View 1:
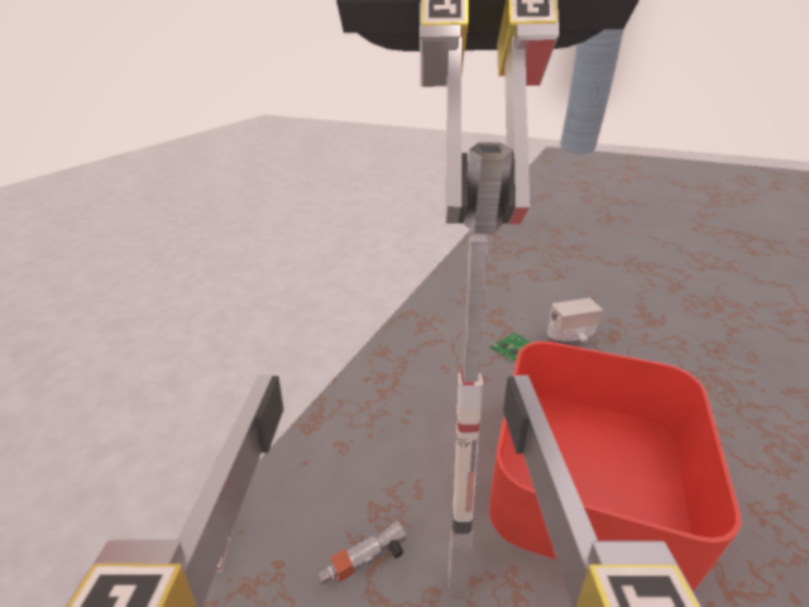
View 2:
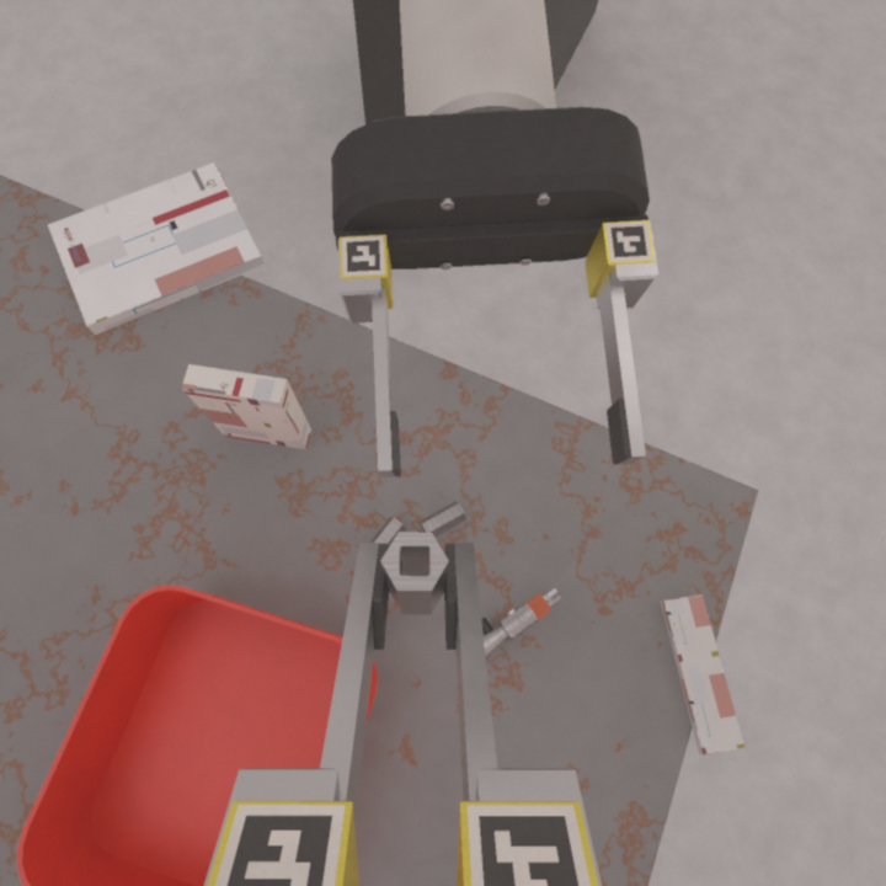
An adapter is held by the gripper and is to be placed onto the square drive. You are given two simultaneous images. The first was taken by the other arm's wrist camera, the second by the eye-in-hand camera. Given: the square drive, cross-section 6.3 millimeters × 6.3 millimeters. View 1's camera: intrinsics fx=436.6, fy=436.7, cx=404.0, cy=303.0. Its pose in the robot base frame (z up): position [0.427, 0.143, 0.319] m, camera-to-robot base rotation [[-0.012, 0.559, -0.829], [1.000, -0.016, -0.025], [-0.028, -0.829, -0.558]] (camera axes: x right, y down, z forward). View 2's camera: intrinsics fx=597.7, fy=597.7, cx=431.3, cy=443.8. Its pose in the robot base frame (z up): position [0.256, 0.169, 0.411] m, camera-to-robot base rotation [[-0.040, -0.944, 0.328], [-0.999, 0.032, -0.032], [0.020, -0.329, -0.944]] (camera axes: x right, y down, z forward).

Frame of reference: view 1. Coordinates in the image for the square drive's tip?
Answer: (478, 238)

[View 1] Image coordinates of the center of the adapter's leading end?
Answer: (482, 225)

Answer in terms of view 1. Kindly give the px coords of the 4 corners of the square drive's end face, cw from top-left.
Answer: (469, 235), (485, 235), (488, 241), (471, 241)

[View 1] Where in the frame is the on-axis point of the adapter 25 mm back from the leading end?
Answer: (489, 161)

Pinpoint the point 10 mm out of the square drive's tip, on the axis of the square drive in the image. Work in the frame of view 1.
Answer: (480, 212)

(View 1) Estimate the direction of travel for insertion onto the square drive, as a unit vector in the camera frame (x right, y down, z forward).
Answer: [0.03, 0.88, 0.48]

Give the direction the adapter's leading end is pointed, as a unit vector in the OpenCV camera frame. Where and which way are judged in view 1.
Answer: [0.02, 0.76, 0.65]

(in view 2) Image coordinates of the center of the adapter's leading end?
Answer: (416, 589)

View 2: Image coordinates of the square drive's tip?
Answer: (423, 578)

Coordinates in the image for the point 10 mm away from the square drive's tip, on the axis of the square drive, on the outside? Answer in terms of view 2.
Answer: (423, 578)

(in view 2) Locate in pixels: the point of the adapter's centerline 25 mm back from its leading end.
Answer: (415, 565)

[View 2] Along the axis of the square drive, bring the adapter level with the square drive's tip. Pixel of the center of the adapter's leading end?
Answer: (416, 589)

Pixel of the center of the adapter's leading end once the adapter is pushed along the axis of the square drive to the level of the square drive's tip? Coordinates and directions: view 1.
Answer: (482, 235)

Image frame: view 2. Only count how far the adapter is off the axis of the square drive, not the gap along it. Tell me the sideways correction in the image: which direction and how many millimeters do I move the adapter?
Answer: Right, 2 mm

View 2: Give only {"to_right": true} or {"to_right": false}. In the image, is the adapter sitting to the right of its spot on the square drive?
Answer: {"to_right": false}

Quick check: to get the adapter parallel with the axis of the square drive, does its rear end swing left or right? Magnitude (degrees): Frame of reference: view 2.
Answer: Right, 1°

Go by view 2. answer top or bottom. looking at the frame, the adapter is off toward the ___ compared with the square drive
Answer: bottom

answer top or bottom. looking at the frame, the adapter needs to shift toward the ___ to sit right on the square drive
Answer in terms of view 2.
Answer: top

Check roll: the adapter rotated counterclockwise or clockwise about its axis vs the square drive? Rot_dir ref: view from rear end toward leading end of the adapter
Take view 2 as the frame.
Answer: Clockwise

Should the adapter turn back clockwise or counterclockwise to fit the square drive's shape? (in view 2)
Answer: counterclockwise

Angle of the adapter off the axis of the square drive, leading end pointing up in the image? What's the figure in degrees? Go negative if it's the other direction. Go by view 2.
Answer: -12

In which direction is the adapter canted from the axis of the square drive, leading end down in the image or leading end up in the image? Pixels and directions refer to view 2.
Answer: Down
